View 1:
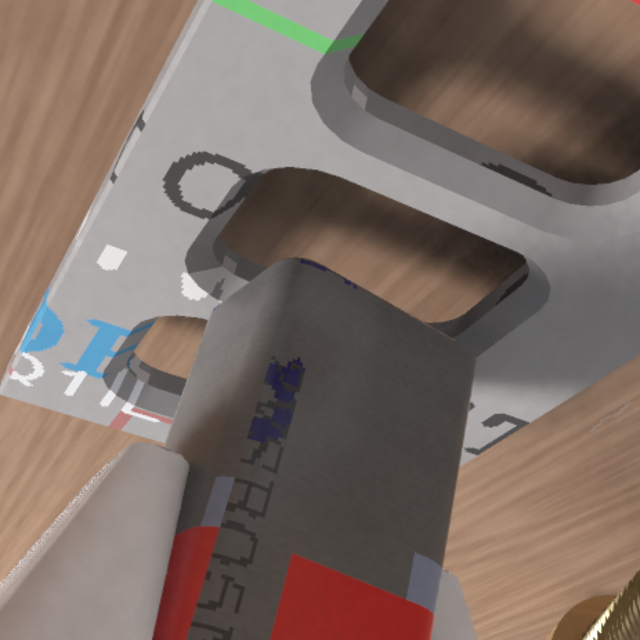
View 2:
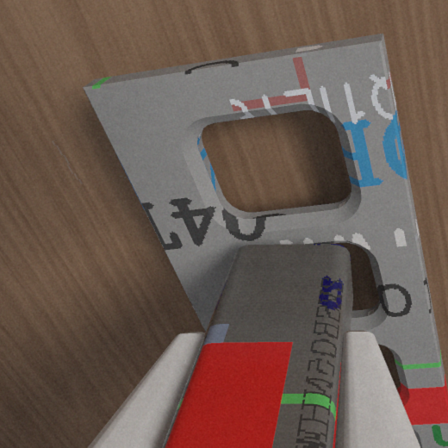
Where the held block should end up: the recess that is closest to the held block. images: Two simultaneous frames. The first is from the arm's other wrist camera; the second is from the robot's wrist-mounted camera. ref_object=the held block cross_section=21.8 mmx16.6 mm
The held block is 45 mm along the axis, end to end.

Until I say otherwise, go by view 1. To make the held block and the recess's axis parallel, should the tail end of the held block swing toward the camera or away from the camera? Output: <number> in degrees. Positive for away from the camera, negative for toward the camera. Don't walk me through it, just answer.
2
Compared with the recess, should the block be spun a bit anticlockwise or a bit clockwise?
anticlockwise
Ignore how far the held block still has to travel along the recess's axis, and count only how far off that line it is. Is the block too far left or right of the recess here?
left
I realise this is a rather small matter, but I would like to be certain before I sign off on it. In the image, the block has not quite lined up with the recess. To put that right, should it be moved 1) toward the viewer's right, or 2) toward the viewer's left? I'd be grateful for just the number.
1
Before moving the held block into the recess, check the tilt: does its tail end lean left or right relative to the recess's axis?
left
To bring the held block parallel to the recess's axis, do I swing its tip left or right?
left
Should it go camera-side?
Yes.
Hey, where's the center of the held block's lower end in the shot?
[345, 334]
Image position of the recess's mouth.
[366, 280]
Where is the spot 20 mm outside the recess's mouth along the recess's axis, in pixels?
[328, 490]
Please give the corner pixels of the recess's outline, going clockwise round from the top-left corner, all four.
[276, 167], [549, 280], [436, 368], [192, 280]
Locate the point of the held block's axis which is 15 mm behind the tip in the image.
[307, 481]
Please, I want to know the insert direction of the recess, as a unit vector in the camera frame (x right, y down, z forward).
[0.08, -0.81, 0.58]
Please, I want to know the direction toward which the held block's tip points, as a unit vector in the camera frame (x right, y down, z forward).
[0.12, -0.79, 0.61]
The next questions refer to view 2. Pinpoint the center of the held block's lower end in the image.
[296, 275]
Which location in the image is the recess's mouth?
[312, 291]
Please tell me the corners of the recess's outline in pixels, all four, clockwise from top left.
[237, 259], [363, 246], [383, 322], [267, 331]
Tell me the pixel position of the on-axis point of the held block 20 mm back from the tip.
[278, 355]
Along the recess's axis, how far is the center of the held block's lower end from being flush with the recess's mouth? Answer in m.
0.0022 m
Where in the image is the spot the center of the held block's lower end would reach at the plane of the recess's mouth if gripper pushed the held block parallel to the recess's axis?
[298, 268]
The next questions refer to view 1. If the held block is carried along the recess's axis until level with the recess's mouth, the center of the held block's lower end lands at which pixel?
[349, 314]
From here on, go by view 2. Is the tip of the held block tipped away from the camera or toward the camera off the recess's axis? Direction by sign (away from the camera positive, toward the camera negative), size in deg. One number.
1
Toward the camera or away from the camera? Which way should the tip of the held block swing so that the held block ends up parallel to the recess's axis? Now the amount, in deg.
1 degree toward
